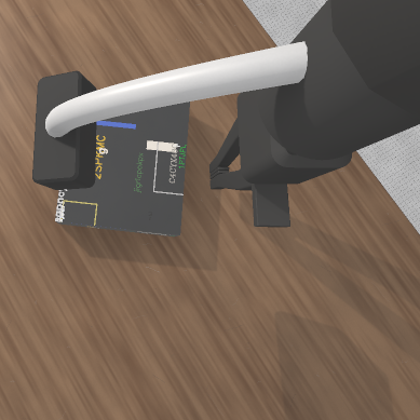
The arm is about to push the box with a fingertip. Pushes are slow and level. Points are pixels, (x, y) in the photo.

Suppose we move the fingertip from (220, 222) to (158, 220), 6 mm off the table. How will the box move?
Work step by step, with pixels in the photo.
In the photo, it goes mostly left.
The center of mass is at (123, 162).
The push's line passes below the center of mass.
Pushing left, below the center of mass, turns it clockwise.
Answer: It slides, and turns clockwise by about 10° (seen from above).
